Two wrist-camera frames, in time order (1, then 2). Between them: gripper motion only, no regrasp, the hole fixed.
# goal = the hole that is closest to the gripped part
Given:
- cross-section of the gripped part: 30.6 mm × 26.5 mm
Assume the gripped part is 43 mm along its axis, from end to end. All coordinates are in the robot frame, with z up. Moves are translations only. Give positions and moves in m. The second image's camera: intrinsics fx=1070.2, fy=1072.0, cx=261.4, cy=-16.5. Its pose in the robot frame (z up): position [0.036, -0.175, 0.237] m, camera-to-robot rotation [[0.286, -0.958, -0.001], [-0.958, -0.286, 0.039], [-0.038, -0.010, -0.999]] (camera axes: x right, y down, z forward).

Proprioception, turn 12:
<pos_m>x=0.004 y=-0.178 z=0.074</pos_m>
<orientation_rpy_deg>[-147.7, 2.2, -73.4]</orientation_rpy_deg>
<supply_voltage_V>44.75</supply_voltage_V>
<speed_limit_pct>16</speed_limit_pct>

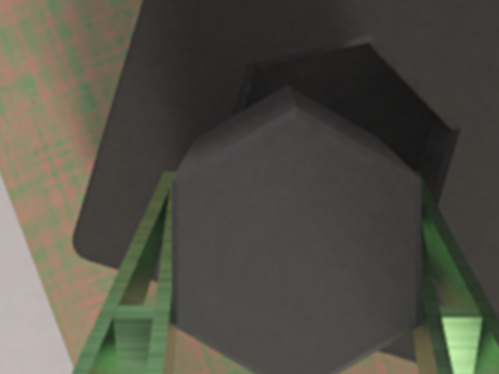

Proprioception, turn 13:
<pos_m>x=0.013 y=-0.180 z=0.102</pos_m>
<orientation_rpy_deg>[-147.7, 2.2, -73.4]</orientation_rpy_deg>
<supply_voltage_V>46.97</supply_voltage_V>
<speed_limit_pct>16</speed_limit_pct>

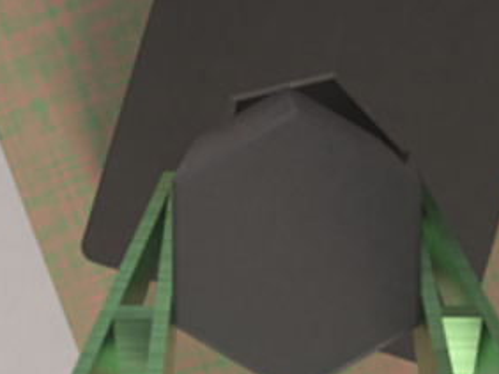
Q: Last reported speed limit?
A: 16%

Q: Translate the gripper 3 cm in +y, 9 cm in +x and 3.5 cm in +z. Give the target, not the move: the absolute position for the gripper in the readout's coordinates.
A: x=0.103 y=-0.150 z=0.137

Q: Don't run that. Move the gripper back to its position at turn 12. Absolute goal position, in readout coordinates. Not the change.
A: x=0.004 y=-0.178 z=0.074
